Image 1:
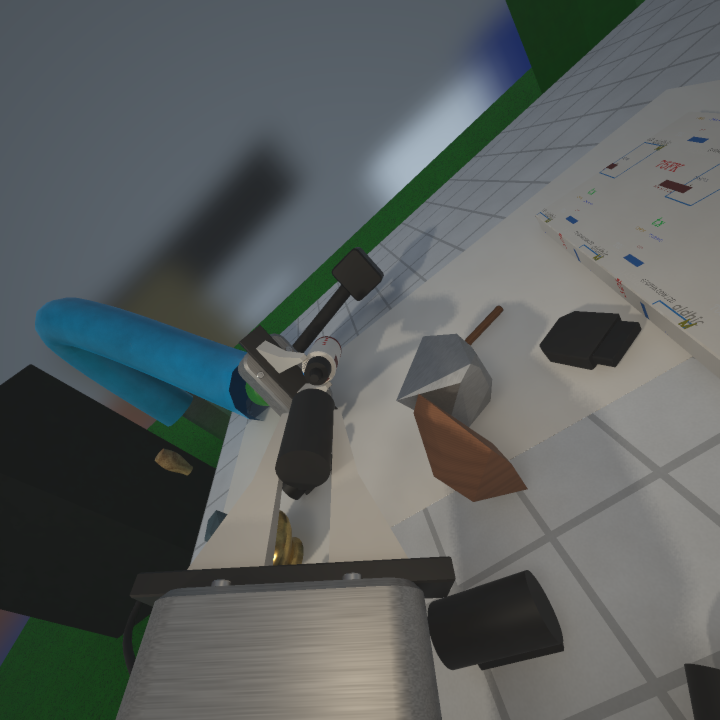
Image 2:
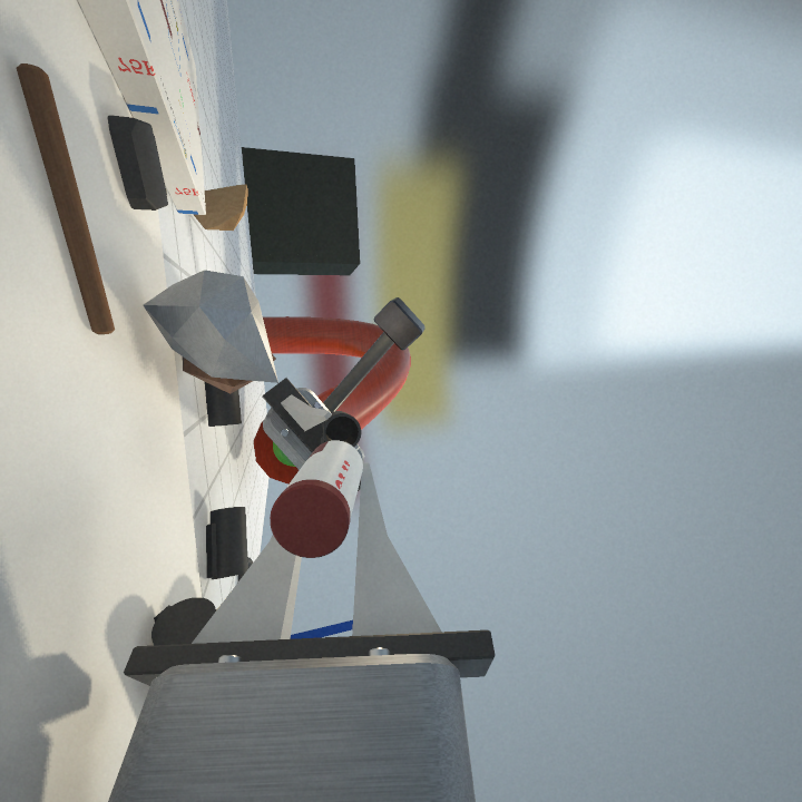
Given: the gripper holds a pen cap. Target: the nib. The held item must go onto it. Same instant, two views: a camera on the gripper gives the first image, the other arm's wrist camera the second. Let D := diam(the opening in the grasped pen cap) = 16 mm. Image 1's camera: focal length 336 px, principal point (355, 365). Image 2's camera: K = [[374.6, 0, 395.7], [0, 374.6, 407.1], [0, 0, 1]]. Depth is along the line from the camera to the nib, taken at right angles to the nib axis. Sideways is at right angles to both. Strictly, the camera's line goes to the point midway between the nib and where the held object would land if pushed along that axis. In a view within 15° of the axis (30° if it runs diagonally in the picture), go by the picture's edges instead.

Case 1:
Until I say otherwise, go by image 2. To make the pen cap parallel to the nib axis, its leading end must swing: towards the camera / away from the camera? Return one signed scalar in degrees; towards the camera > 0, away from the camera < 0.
-13

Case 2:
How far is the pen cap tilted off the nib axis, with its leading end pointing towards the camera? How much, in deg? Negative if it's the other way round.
13

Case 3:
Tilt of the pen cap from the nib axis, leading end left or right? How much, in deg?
6 degrees right

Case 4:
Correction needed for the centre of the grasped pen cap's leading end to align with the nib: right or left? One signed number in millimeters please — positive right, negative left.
4

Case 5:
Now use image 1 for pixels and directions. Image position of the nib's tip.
(314, 378)

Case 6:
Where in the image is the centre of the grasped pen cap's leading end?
(313, 405)

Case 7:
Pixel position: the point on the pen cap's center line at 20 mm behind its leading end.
(308, 437)

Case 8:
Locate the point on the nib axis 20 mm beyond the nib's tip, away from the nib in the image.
(308, 392)

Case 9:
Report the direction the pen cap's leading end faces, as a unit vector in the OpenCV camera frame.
[-0.01, -0.51, 0.86]

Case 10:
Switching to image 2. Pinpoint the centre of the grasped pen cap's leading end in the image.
(342, 432)

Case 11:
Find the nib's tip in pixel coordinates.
(343, 451)

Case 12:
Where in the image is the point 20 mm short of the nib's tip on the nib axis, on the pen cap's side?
(349, 438)

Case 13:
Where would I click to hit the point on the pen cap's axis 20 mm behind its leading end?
(340, 429)

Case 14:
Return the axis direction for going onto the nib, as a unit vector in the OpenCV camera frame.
[0.00, 0.18, -0.98]

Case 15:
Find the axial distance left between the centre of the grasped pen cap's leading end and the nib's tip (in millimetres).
29

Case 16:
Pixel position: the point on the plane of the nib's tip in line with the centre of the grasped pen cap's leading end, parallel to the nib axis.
(332, 449)

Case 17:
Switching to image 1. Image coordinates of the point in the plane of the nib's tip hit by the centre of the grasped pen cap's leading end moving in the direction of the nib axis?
(321, 383)

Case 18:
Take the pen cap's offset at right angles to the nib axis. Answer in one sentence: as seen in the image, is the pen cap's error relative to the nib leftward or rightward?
Its error is rightward.

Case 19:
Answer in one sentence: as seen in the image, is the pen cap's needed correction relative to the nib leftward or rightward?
Its needed correction is leftward.
